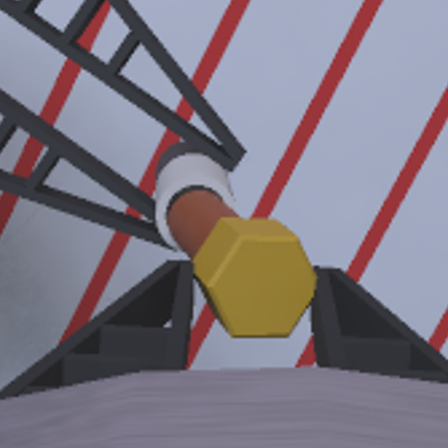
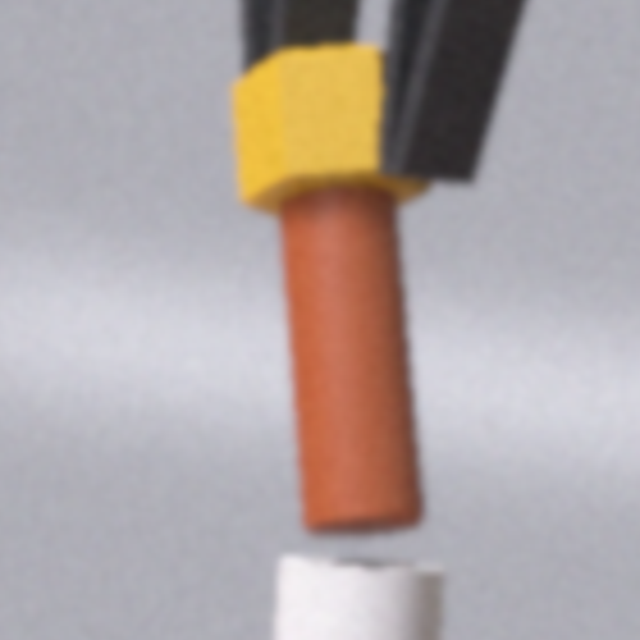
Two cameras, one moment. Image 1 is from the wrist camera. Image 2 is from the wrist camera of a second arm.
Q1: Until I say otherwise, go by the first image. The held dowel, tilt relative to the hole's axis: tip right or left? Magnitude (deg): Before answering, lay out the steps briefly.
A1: Tip at (197, 219)
30 mm back along its center line: (258, 280)
If it were straight, that would be at (206, 289)
The difference has a component of 53.1 px right
At about 8.69 px/mm, that's 53.1 / 8.69 = 6.1 mm
Its back end leans asin(6.1 / 30) = 12° that way, so its tip points left
Answer: 12 degrees left
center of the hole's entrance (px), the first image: (196, 215)
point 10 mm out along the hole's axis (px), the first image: (199, 235)
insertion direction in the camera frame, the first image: [-0.05, -0.13, 0.99]
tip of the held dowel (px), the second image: (365, 530)
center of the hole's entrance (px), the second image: (363, 564)
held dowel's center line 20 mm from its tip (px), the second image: (341, 247)
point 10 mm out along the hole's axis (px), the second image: (371, 418)
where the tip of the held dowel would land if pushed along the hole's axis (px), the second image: (363, 564)
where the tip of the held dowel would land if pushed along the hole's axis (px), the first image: (196, 215)
